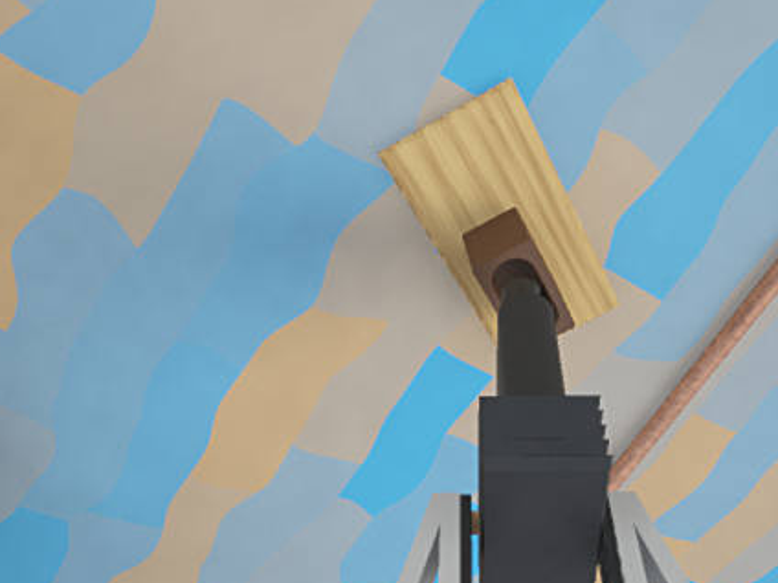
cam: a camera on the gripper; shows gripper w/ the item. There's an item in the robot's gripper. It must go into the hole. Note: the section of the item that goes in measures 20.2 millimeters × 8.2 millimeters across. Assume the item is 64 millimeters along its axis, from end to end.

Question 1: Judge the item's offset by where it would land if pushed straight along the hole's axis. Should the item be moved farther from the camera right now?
Yes
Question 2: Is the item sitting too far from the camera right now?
No
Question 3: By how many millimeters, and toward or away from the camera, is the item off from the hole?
4 mm toward the camera.
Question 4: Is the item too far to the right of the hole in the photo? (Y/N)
N
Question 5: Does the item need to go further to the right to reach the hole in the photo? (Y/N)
Y
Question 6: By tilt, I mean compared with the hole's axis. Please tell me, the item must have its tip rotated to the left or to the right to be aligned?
To the left.
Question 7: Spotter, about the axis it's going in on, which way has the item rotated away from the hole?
Clockwise
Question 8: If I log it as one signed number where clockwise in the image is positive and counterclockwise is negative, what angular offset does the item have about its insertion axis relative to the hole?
27°
